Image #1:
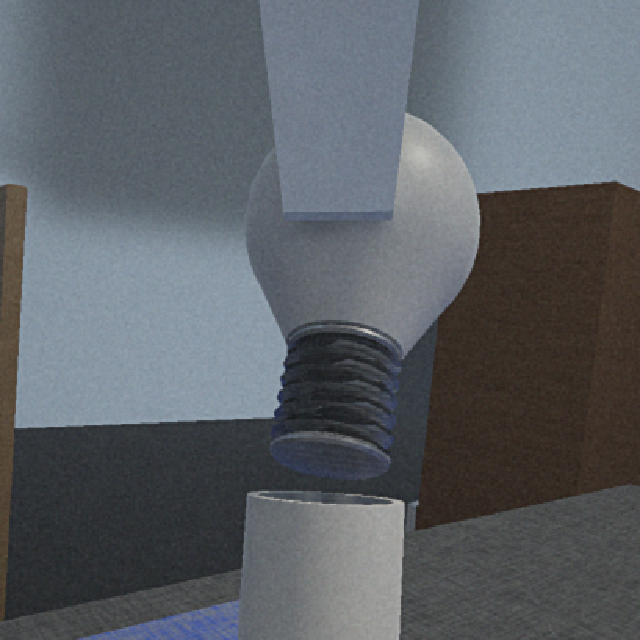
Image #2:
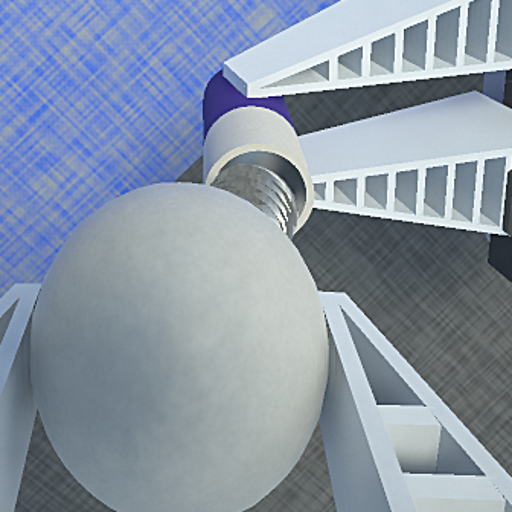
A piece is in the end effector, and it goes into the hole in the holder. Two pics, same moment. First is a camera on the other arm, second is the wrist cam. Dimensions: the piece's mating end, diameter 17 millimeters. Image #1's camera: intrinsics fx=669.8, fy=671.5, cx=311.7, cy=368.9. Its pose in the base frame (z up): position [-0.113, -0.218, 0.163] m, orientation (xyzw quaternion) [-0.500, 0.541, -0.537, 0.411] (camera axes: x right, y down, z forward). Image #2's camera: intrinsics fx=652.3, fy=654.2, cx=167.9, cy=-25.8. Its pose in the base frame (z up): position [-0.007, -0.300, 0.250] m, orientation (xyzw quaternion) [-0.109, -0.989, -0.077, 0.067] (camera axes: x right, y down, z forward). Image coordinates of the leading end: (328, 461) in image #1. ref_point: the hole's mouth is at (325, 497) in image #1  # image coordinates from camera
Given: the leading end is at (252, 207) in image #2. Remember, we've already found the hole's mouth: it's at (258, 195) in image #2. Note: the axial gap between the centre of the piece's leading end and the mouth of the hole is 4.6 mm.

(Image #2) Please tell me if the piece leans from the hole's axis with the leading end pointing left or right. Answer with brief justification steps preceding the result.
Leading end at (252, 207)
50 mm back along its center line: (142, 399)
If it were straight, that would be at (290, 459)
The difference has a component of 139.1 px left
At about 9.31 px/mm, that's 139.1 / 9.31 = 14.9 mm
Its tail end leans asin(14.9 / 50) = 17° that way, so its leading end points right
=> right

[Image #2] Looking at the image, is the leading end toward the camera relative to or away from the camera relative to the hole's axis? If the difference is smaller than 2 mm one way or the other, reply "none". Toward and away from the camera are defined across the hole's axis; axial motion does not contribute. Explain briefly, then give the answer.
Image #2: leading end at (252, 207), hole at (258, 195)
Image #1: leading end at (328, 461), hole at (325, 497)
Let g be the gap along the axis, d the offset away from image #2's camera, and s the offset to the right in image #2
s ≈ -1.5 mm
In image #2 it looks 1.9 mm out along the axis: 0.49 g + 0.87 d + 0.01 s = 1.9
In image #1 it looks 4.7 mm out along the axis: 1.0 g - 0.01 d - 0.07 s = 4.7
Solving: g = 4.6 mm, d = -0.4 mm
=> none

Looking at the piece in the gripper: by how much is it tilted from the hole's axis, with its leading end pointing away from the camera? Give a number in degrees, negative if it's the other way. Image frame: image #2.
+8

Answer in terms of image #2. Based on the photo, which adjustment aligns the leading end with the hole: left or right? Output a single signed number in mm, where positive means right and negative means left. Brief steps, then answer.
Leading end at (252, 207), hole at (258, 195)
Gap along the axis ≈ 4.6 mm
Pushed straight in, it lands at (250, 194)
Its miss has a component of 7.8 px left
Scale that way ≈ 5.36 px/mm
Offset = 7.8 / 5.36 = 1.5 mm
=> +1.5

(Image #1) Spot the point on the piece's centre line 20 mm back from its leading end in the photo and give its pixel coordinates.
(346, 331)

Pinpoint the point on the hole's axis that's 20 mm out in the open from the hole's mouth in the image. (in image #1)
(333, 346)

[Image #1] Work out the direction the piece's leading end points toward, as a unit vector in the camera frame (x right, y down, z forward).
[-0.14, 0.90, -0.42]

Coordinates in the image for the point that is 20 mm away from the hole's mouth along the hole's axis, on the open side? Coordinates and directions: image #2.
(270, 260)

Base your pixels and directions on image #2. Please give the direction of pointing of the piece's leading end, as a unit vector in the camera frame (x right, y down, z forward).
[0.36, -0.09, 0.93]

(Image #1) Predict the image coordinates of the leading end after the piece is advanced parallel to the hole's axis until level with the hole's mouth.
(326, 496)

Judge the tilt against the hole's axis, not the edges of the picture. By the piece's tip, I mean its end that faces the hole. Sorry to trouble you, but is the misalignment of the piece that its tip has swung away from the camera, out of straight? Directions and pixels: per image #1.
No
